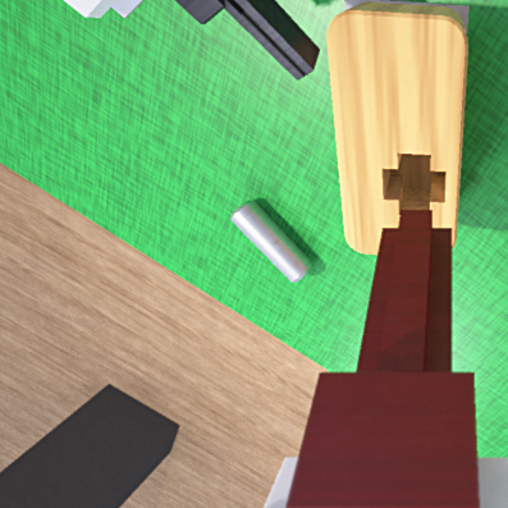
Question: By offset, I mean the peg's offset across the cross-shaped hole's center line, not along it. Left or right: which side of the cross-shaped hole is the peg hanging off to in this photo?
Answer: right
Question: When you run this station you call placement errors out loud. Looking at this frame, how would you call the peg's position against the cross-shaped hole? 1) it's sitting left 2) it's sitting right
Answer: 2
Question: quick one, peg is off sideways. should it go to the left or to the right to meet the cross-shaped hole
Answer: to the left
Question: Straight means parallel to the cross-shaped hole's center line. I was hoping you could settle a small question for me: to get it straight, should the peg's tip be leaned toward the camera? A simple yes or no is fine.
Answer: No
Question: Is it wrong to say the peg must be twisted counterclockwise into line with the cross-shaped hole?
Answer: Yes
